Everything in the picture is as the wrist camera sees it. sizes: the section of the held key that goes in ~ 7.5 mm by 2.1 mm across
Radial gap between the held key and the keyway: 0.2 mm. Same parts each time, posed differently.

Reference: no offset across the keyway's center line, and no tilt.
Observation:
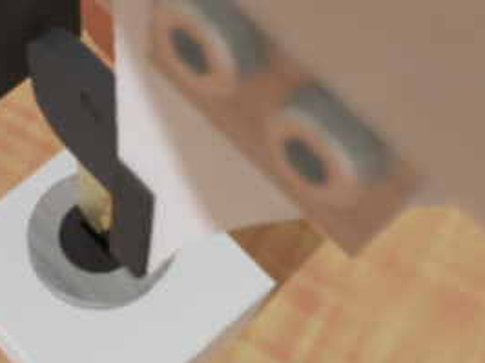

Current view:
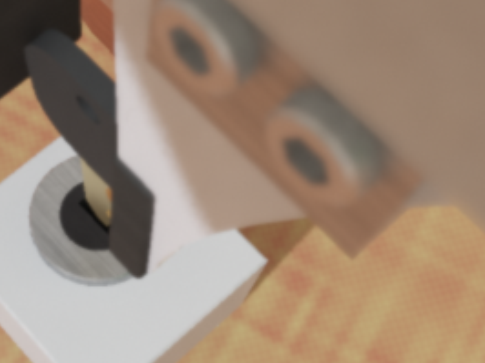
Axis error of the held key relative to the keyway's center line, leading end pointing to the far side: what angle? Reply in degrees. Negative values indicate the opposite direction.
3
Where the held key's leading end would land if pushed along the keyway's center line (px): [106, 238]
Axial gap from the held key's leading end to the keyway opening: 9.5 mm

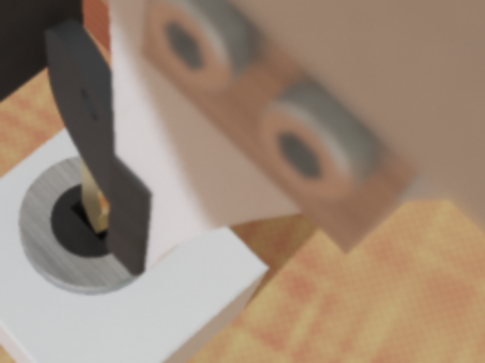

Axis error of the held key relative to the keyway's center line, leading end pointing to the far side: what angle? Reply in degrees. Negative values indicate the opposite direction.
0
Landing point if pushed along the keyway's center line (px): [99, 232]
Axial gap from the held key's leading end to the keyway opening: 3.7 mm

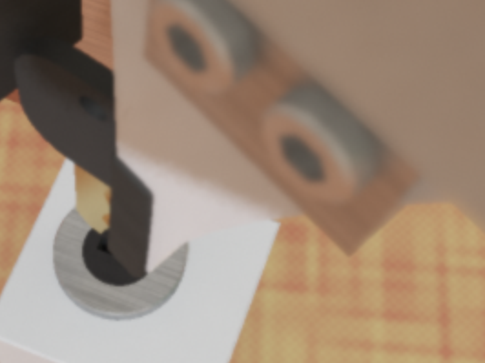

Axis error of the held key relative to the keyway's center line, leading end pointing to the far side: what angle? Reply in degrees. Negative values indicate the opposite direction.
2
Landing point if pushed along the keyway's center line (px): [101, 260]
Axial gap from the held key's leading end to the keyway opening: 16.2 mm

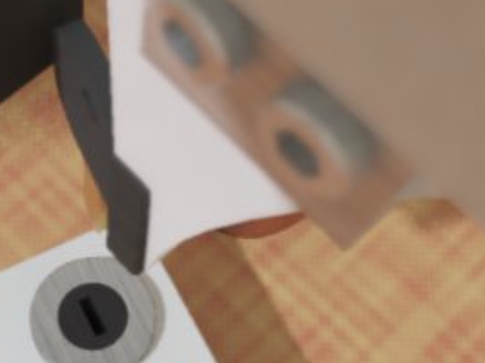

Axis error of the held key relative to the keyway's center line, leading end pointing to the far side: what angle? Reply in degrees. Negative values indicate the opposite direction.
2
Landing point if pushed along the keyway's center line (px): [101, 283]
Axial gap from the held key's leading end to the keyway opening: 28.4 mm

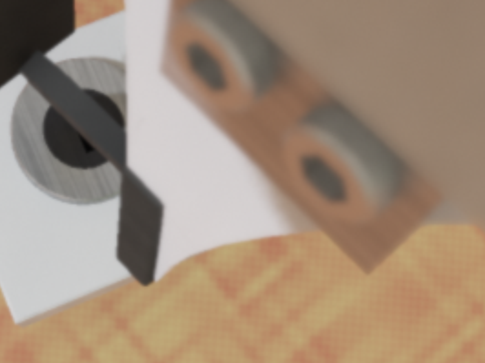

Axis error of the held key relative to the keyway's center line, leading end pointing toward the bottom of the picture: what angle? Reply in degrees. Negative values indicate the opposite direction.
-17
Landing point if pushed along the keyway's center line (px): [76, 123]

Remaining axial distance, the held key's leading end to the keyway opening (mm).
Hard to tell when looking along the axis: probably 0 to 9 mm. A look from the side would help.

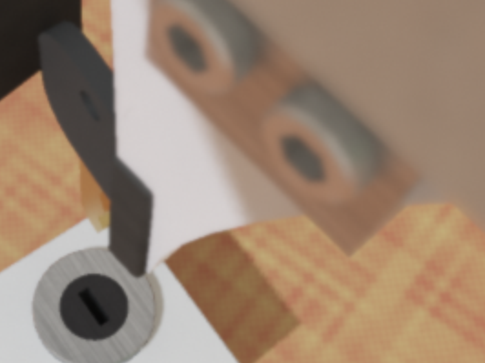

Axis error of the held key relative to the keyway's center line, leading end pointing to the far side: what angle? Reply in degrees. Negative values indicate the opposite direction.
0
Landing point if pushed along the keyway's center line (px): [98, 282]
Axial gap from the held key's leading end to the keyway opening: 31.2 mm

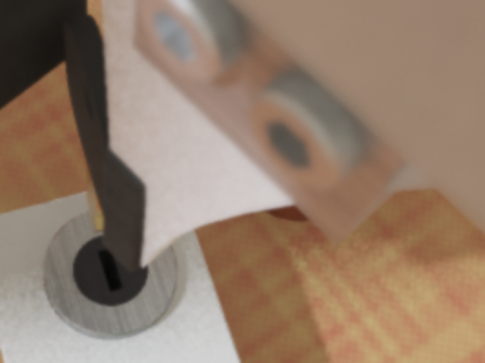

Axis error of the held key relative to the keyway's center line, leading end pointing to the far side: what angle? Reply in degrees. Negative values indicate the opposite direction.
0
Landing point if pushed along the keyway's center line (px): [98, 258]
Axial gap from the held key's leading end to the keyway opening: 16.3 mm
